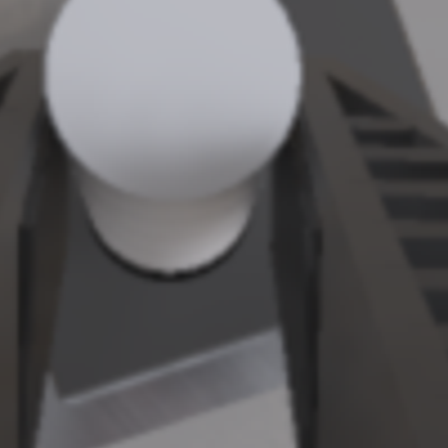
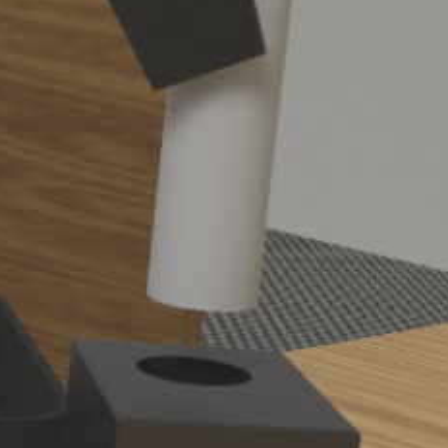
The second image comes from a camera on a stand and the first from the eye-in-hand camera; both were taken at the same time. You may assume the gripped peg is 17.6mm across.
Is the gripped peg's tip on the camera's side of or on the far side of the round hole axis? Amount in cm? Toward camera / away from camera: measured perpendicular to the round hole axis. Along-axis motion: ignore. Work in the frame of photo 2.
0.00 cm

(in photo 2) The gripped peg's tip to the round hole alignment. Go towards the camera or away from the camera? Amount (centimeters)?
0.00 cm

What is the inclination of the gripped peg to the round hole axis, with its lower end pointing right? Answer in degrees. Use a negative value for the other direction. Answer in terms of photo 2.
0
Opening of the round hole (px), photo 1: [168, 195]
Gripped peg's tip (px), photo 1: [169, 184]
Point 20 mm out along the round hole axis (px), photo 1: [168, 174]
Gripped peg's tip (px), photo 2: [201, 299]
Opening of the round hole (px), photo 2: [194, 370]
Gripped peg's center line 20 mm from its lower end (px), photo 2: [215, 173]
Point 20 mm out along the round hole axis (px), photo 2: [208, 247]
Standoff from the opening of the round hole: 1.17 cm
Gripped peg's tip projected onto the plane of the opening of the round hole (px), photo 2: [193, 370]
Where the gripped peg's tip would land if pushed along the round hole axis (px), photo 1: [168, 196]
